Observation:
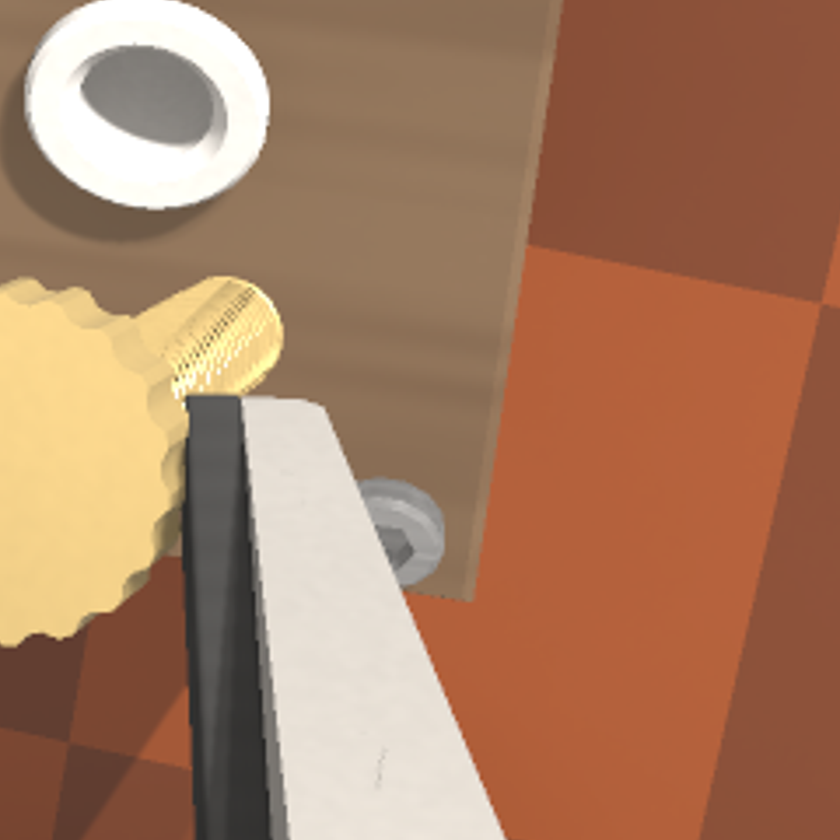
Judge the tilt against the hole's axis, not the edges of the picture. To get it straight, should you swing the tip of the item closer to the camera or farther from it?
closer
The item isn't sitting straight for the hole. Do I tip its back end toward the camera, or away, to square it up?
Away
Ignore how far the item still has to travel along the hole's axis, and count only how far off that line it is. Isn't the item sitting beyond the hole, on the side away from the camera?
Yes
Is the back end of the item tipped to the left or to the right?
left
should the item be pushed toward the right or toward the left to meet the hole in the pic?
toward the left
